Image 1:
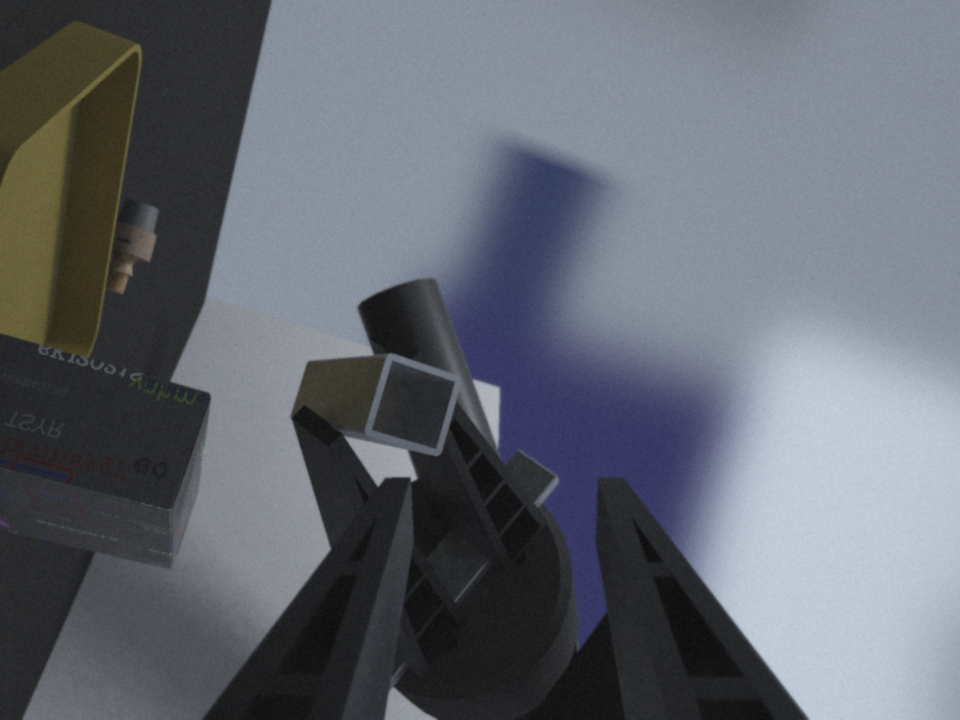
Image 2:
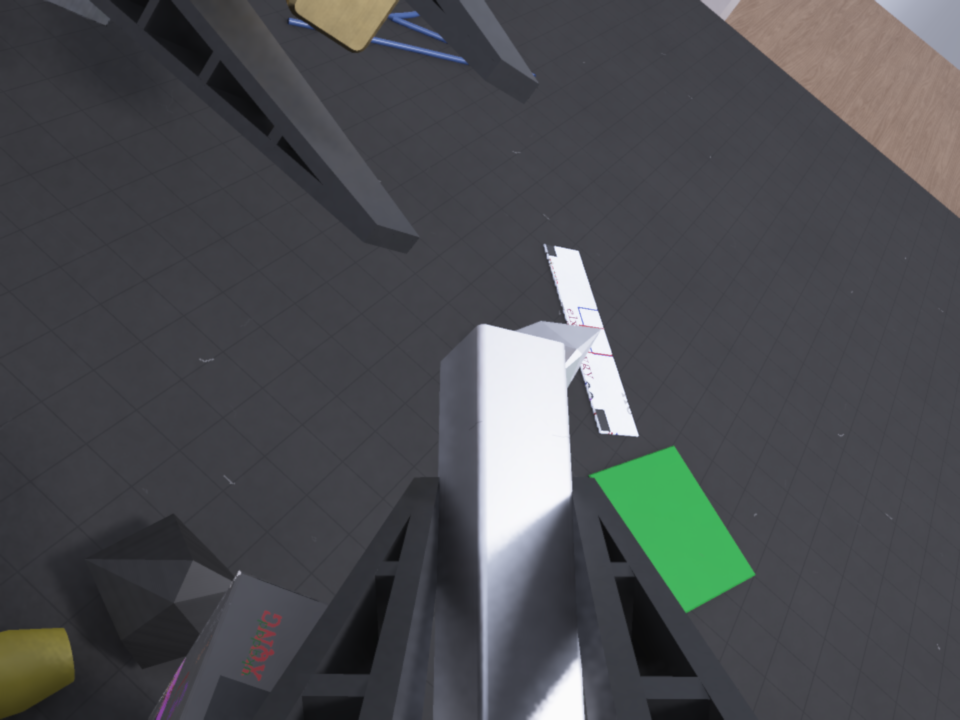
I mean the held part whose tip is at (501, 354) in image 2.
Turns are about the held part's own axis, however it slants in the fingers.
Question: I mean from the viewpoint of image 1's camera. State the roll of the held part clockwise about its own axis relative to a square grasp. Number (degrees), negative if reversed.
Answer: -28

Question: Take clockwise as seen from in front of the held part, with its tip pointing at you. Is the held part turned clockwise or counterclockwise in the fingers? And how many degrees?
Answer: 28° counterclockwise

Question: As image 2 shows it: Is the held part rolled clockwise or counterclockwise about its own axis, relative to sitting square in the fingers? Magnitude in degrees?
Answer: 28° clockwise

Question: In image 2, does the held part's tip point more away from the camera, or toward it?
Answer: Away

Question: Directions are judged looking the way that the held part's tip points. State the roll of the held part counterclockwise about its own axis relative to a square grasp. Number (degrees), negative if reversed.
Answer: -28
